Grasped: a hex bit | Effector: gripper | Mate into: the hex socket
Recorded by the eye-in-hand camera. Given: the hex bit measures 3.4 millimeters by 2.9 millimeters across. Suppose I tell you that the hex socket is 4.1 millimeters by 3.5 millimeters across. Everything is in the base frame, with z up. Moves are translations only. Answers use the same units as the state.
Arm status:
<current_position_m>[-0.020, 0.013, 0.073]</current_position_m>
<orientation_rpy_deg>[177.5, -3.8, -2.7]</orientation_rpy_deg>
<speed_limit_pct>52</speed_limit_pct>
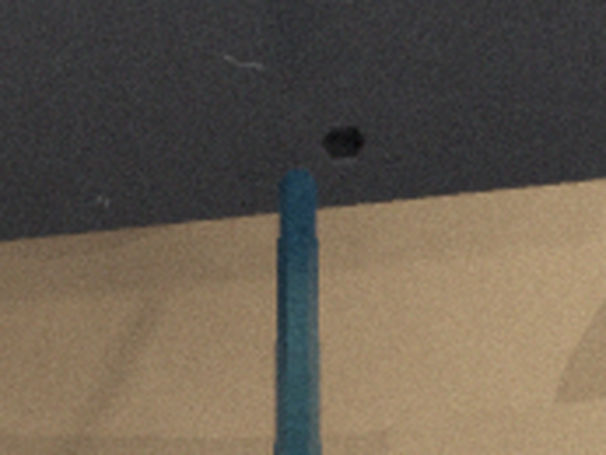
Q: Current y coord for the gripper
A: 0.013 m
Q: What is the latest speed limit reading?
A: 52%
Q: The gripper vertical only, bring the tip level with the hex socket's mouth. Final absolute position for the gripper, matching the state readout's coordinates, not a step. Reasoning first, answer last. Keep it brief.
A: Now at [-0.020, 0.013, 0.073]
Move by [0.000, 0.000, -0.008]
x: -0.020 + 0.000 = -0.020
y: 0.013 + 0.000 = 0.013
z: 0.073 - 0.008 = 0.065
So: [-0.020, 0.013, 0.065]
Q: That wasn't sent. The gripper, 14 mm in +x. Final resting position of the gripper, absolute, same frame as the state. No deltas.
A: [-0.006, 0.013, 0.073]
